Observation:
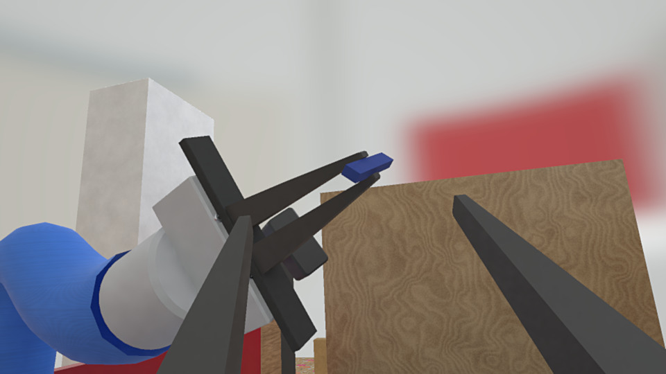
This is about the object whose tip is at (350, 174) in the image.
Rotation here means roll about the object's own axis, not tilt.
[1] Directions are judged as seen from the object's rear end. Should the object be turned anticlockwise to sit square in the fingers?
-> yes
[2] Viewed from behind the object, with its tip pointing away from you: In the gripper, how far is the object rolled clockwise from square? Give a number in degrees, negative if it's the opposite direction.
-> 30
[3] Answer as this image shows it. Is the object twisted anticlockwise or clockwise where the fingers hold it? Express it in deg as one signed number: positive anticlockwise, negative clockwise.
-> 30
